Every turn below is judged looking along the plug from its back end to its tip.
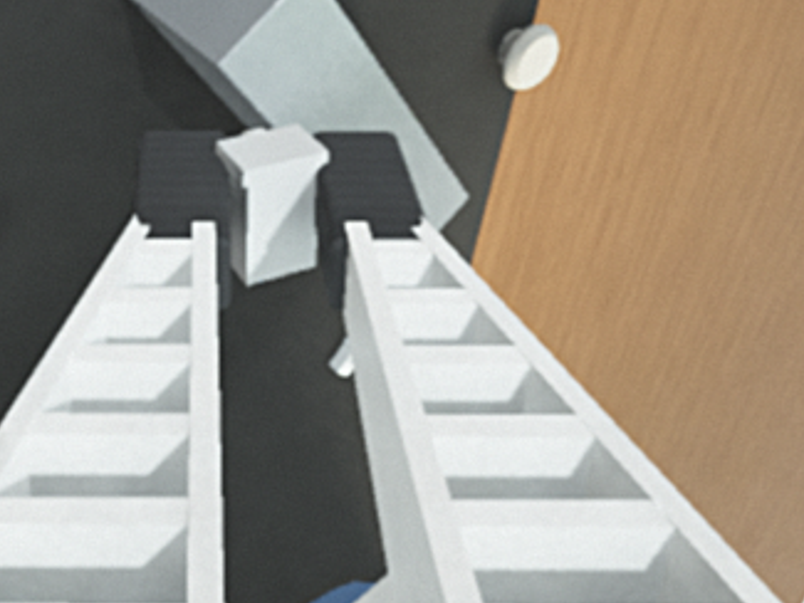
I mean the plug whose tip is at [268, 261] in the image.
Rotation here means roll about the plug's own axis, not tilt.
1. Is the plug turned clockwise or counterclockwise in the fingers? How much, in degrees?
Counterclockwise, 24°
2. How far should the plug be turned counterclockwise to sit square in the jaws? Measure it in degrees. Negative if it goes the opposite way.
-24
